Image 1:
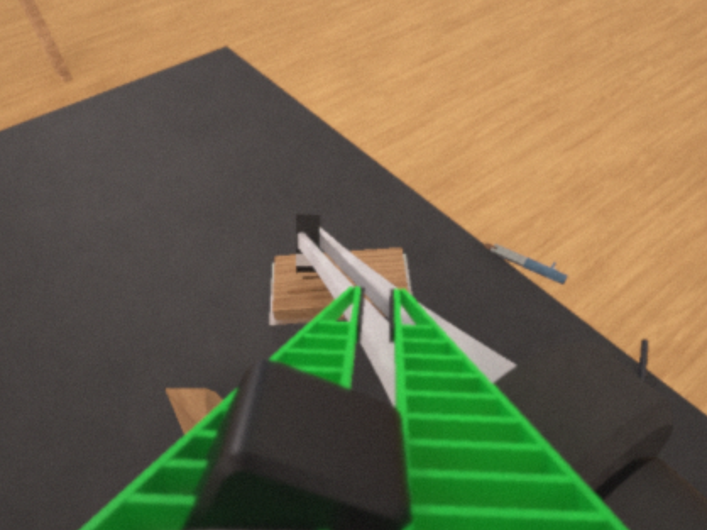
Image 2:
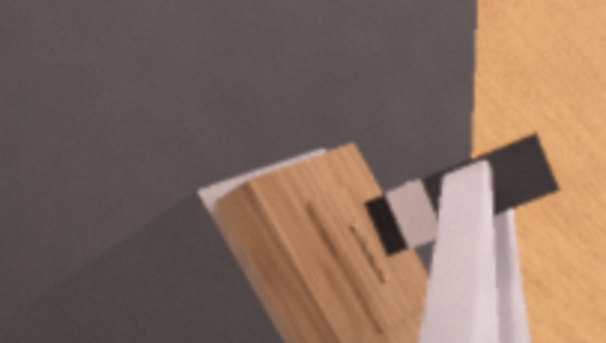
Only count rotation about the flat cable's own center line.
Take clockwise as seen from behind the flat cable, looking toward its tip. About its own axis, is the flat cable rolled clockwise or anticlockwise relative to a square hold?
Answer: Clockwise

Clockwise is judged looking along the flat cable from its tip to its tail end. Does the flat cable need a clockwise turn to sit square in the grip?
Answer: Yes

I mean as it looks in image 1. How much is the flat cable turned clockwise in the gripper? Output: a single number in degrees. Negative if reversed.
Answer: 28
